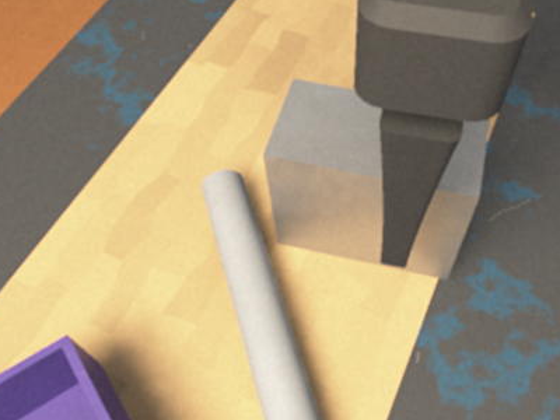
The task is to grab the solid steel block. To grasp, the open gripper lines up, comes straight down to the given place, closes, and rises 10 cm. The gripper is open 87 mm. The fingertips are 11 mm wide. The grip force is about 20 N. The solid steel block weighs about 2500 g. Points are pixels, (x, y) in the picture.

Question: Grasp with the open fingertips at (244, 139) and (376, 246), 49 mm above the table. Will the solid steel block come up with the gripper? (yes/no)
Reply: no
